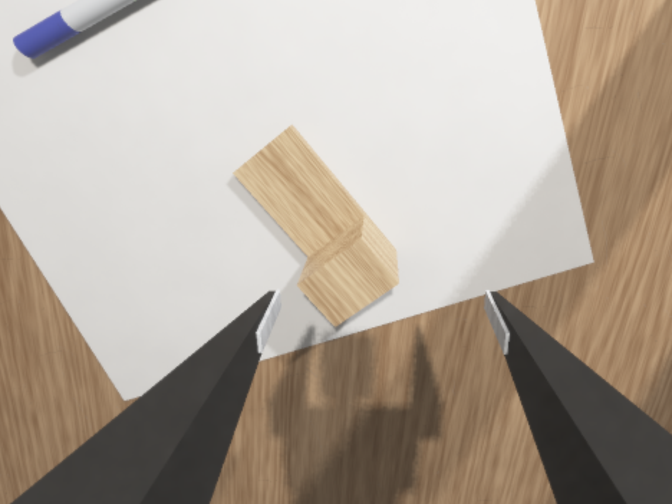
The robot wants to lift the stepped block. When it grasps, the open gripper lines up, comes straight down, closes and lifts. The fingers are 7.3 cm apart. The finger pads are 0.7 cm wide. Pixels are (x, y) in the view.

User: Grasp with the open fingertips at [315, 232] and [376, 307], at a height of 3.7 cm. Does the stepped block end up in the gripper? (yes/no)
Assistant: yes
